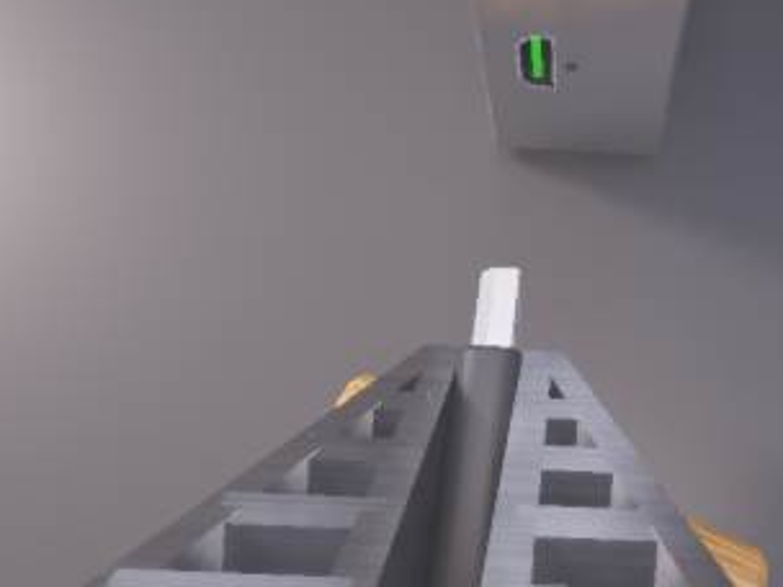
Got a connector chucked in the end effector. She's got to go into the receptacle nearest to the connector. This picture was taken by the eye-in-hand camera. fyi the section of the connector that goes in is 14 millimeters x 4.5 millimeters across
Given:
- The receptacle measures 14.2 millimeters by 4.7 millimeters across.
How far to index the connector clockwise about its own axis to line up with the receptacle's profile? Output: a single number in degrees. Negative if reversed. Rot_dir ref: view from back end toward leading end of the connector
-1
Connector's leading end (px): (502, 283)
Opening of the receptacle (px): (536, 63)
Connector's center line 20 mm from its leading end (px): (480, 466)
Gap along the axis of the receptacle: 0.0316 m
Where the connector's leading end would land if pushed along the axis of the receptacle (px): (528, 63)
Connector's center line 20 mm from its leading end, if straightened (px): (480, 466)
